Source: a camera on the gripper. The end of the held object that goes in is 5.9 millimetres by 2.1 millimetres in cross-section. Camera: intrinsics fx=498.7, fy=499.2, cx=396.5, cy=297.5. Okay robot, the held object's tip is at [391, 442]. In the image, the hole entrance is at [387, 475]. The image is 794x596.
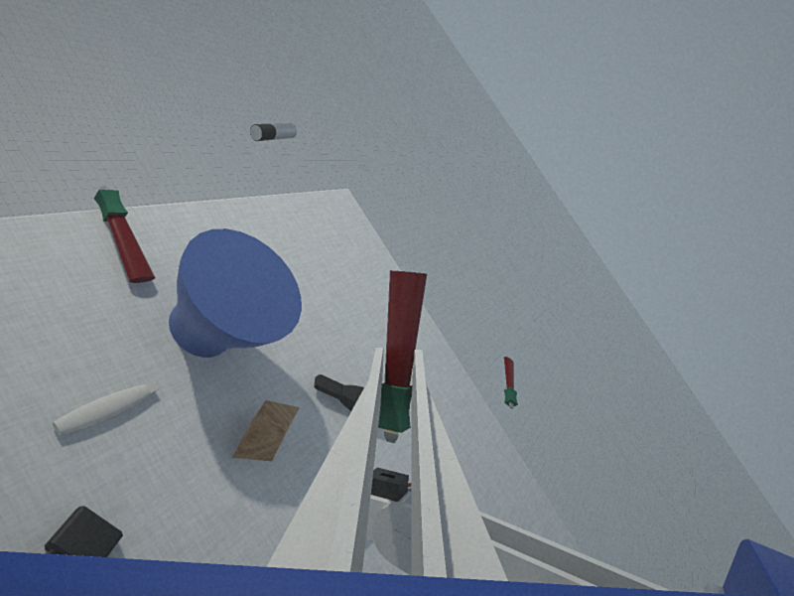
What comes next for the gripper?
Tilt the held object's rear end 2 deg nearer to the camera, pivoting on its tip. Move the held object 1.6 mm further from the camera. Then slide it straight in.
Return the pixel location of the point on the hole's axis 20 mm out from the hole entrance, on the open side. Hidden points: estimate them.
[391, 425]
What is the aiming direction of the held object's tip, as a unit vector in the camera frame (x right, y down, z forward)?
[-0.10, 0.99, 0.02]
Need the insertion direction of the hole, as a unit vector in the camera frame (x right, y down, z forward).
[-0.08, 1.00, 0.05]
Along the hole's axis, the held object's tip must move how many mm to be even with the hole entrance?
13.9 mm
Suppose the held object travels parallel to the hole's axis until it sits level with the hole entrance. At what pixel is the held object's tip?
[388, 477]
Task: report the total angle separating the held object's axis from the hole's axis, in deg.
2 deg
